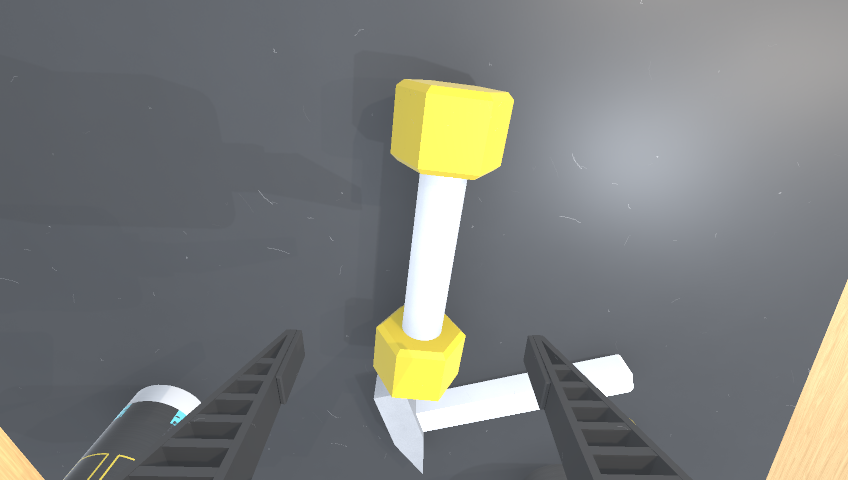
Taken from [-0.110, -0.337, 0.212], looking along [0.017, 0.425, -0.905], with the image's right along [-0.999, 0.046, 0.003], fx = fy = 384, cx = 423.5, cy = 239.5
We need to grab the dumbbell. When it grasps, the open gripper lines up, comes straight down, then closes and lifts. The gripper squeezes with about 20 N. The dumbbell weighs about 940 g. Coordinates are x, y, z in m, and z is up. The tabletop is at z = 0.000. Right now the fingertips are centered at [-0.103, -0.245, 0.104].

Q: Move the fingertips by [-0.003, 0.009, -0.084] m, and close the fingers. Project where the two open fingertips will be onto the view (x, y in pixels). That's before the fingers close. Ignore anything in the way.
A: [354, 255] and [493, 259]

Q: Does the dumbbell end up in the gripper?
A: Yes

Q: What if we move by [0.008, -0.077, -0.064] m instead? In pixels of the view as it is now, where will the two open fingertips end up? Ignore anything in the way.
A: [295, 98] and [482, 104]

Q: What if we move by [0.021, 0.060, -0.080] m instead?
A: [324, 334] and [453, 337]

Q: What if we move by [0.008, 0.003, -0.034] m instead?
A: [308, 296] and [487, 300]

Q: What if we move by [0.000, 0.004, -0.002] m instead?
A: [307, 347] and [523, 352]
